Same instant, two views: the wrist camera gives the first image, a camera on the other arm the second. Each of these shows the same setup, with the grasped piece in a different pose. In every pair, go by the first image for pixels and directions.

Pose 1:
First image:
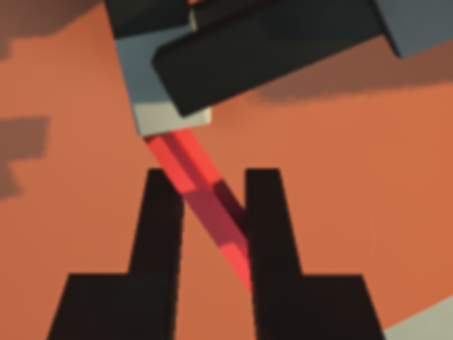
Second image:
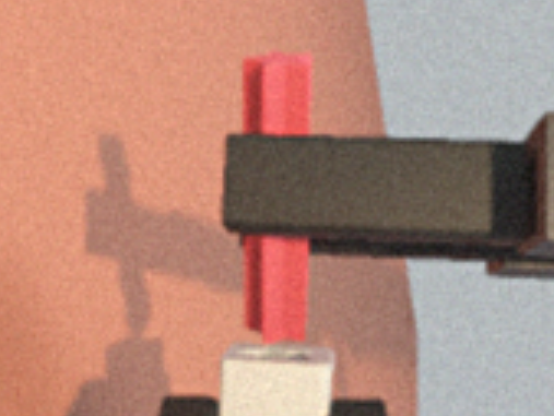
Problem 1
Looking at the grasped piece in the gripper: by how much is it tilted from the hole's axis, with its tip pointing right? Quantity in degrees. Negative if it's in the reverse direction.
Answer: -20
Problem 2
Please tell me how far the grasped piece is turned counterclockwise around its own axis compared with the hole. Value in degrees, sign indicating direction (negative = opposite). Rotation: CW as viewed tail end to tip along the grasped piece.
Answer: 1
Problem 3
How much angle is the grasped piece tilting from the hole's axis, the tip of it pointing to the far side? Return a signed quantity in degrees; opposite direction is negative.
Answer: 3

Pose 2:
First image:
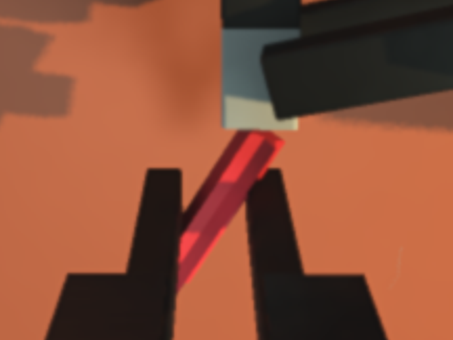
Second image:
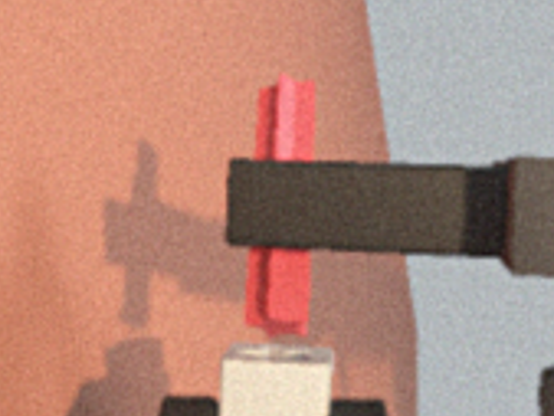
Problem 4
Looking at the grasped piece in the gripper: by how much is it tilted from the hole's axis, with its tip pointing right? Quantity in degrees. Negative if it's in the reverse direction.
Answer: 30
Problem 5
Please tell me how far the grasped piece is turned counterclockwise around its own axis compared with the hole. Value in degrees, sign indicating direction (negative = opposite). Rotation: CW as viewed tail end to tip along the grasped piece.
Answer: 5
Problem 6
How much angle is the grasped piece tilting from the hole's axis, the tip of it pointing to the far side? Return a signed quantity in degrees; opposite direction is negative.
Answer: -1

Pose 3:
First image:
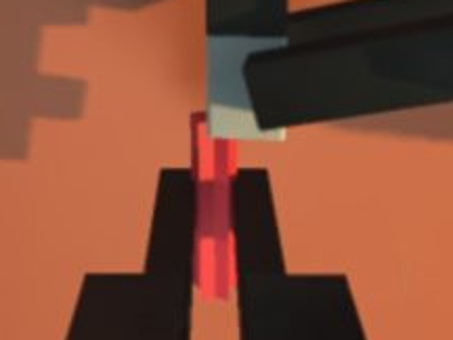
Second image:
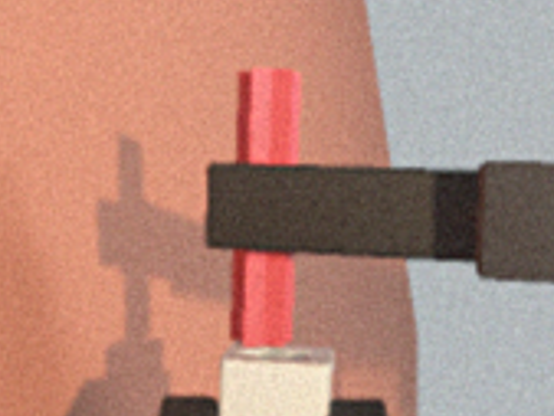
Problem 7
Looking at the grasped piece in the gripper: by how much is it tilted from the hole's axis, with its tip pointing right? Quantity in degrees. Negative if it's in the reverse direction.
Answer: 0
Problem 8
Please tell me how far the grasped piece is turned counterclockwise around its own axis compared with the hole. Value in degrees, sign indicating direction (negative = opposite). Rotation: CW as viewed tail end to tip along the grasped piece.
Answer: -7
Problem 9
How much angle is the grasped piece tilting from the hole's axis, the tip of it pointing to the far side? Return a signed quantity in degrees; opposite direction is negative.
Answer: 0

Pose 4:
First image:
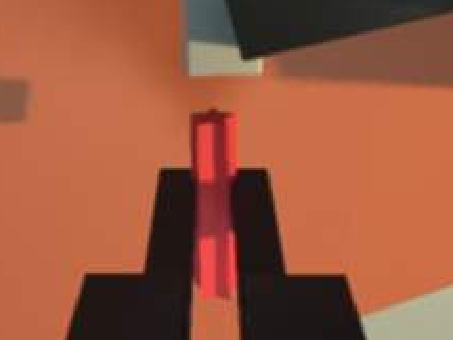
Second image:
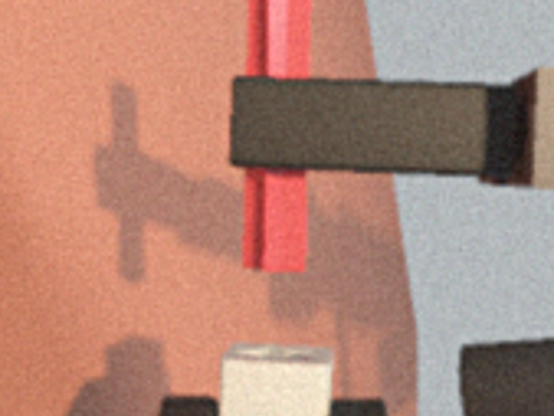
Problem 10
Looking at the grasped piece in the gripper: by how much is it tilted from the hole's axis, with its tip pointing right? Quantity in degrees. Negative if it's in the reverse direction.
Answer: 0
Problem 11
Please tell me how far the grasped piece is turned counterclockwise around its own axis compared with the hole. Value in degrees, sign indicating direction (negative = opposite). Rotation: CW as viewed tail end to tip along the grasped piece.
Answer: 2
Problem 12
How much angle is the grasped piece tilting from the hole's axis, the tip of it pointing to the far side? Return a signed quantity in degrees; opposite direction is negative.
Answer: -1

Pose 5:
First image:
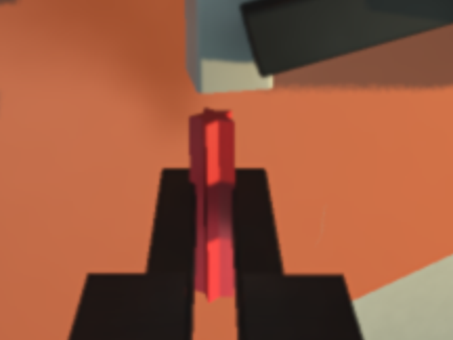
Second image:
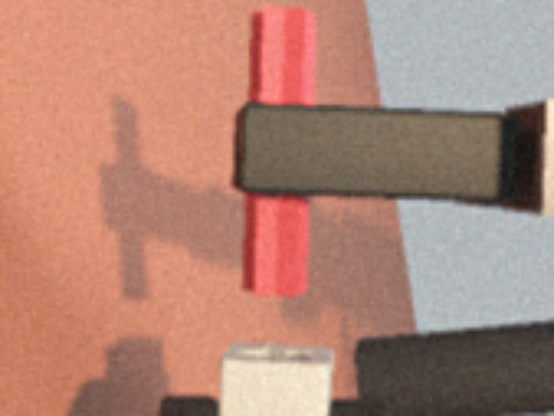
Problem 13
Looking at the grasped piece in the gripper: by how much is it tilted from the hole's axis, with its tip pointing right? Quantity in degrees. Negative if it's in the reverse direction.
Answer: 0
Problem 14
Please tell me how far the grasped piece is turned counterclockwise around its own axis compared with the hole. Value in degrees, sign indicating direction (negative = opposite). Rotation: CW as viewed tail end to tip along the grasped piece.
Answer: -10
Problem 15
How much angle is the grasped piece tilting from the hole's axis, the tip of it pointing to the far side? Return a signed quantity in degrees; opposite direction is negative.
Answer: 0

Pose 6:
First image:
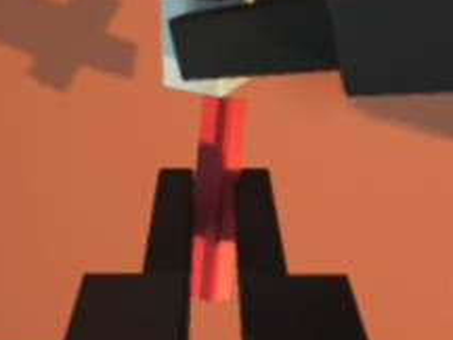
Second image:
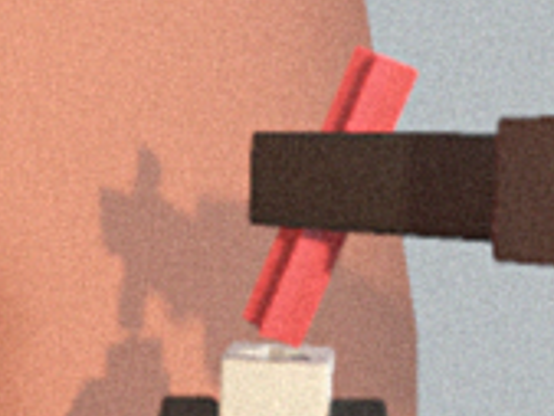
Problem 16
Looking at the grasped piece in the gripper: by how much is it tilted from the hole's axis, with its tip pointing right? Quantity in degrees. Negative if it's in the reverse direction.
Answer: 6
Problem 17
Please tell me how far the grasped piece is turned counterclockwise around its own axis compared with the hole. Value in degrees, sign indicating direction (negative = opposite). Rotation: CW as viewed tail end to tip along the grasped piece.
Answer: -2
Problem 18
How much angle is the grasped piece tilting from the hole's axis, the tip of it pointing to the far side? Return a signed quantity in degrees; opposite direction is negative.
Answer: 21
